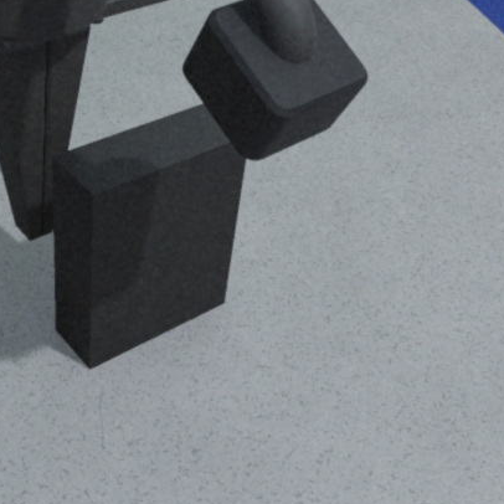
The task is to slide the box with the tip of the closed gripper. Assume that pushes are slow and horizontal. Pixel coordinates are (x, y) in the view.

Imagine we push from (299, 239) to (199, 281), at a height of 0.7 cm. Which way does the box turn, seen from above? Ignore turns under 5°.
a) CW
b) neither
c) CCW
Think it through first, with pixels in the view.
In the view, it goes mostly left.
The center of mass is at (147, 237). Projected to the push's height, it's at (142, 305).
The push's line passes through the center of mass.
Pushing left, through the center of mass, slides it with almost no turn.
Answer: b
